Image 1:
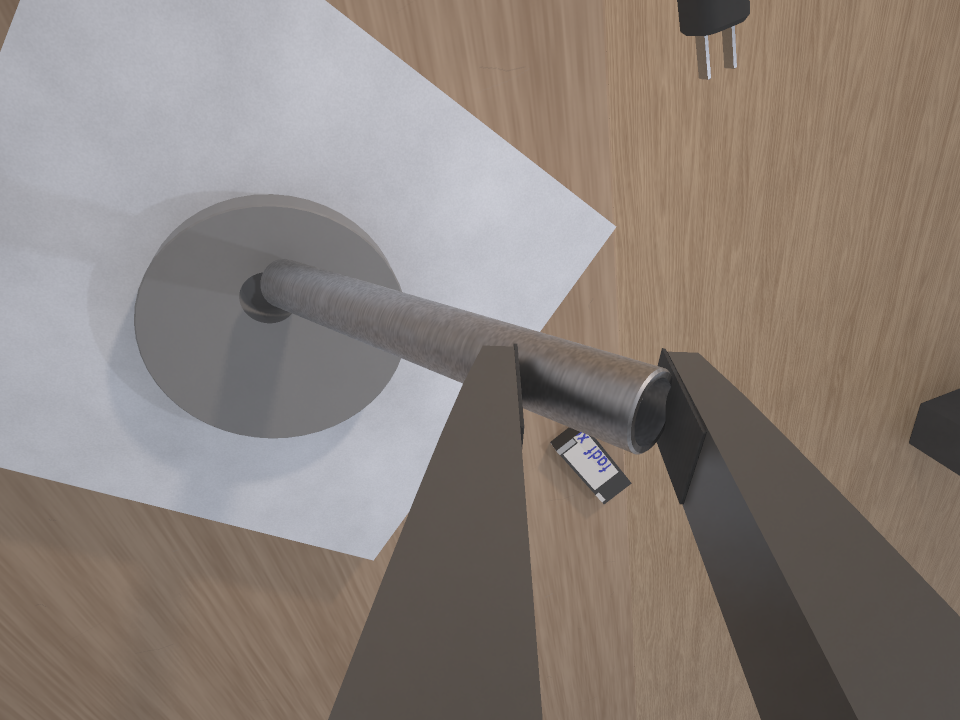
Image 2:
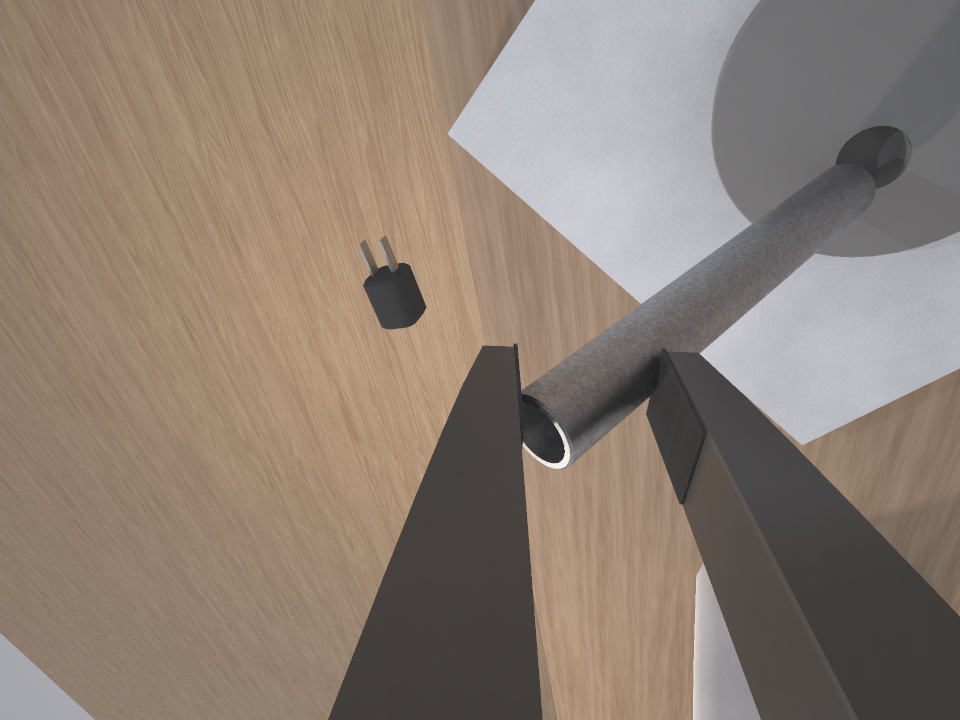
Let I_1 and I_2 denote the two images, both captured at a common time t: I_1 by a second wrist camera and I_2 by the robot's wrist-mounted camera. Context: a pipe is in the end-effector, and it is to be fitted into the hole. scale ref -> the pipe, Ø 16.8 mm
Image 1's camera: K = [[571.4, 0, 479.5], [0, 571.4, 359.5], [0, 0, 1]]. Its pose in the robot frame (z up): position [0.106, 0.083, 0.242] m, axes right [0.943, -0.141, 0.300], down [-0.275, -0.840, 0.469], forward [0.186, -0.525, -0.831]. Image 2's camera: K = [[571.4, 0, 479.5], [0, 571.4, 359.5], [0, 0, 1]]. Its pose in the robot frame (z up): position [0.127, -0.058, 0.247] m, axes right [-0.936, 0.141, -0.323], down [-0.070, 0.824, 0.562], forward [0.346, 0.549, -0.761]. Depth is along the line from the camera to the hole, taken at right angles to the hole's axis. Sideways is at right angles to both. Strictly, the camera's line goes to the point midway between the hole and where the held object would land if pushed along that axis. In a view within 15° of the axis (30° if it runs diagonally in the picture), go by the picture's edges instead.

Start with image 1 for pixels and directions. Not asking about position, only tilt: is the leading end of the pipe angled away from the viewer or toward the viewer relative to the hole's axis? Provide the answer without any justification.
Away
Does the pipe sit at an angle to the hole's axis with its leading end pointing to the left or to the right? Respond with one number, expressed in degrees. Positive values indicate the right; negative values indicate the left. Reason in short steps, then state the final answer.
Leading end at [284, 283]
50 mm back along its center line: [370, 313]
If it were straight, that would be at [286, 349]
The difference has a component of 84.5 px to the right
At about 3.72 px/mm, that's 84.5 / 3.72 = 22.7 mm
Its rear end leans asin(22.7 / 50) = 27° that way, so its leading end points to the left
Final answer: -27
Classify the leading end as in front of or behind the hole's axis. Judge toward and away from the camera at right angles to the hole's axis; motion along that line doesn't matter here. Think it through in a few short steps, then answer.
Image 1: leading end at [284, 283], hole at [268, 298]
Image 2: leading end at [844, 191], hole at [872, 159]
Let g be the gap along the axis, d the offset away from image 1's camera, and s the offset to the right in image 1
s ≈ 5.0 mm
In image 1 it looks -5.3 mm out along the axis: 0.38 g + 0.93 d - 0.03 s = -5.3
In image 2 it looks 3.8 mm out along the axis: 0.36 g - 0.54 d - 0.76 s = 3.8
Solving: g = 7.9 mm, d = -8.8 mm
Final answer: In front
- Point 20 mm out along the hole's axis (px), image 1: [268, 321]
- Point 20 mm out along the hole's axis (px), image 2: [887, 180]
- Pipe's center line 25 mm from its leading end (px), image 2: [807, 220]
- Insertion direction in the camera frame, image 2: [0.32, -0.56, 0.76]
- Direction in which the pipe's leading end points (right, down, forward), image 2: [0.73, -0.48, 0.49]
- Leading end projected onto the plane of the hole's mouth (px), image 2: [840, 182]
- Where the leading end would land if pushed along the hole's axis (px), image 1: [283, 275]
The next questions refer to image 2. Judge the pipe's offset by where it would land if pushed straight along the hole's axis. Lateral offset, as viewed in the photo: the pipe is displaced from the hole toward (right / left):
Left
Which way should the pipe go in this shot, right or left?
It should go right.
